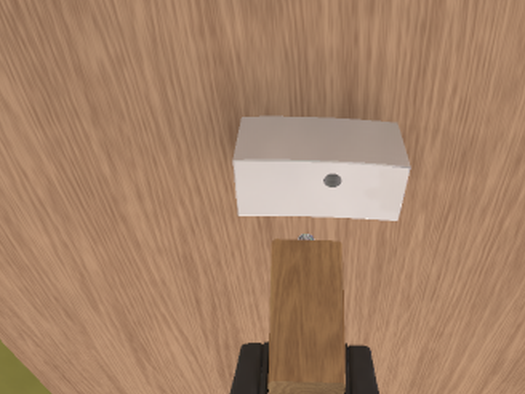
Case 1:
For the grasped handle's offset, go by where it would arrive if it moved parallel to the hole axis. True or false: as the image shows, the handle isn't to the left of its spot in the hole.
False
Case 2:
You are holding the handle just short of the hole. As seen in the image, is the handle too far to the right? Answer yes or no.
No
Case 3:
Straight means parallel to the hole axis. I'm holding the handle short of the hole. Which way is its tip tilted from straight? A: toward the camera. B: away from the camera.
B
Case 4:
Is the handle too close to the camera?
No.
